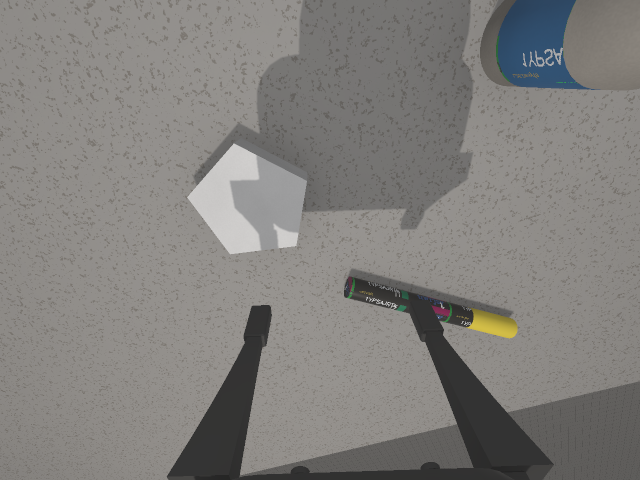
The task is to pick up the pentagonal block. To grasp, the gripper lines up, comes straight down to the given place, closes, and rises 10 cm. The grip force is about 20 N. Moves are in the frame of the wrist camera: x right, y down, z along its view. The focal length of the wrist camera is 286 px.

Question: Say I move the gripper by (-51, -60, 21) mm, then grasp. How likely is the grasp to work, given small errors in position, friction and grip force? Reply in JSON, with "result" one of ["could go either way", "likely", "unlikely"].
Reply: {"result": "likely"}

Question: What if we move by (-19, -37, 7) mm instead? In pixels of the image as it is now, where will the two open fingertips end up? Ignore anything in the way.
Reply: (240, 242) and (372, 238)

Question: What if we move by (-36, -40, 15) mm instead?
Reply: (216, 237) and (341, 234)
